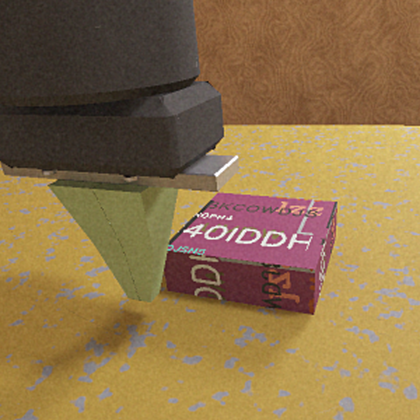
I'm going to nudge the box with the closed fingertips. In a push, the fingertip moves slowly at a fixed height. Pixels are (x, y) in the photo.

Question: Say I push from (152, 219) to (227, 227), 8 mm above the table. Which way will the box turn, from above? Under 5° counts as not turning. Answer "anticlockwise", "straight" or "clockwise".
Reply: clockwise
